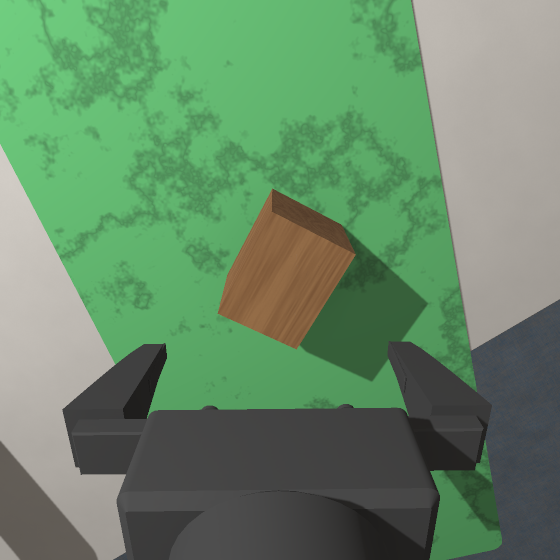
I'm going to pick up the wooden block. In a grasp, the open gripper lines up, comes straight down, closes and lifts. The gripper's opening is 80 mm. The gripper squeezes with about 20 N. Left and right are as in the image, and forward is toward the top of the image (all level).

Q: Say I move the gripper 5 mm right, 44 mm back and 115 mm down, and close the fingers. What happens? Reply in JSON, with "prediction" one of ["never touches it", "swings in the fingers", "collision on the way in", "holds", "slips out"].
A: {"prediction": "slips out"}

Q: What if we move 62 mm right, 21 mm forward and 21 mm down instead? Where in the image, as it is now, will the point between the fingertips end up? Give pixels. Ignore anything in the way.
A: (437, 272)

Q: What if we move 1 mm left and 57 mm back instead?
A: (274, 470)

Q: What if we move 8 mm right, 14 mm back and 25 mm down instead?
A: (296, 345)

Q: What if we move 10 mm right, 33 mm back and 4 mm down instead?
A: (301, 415)
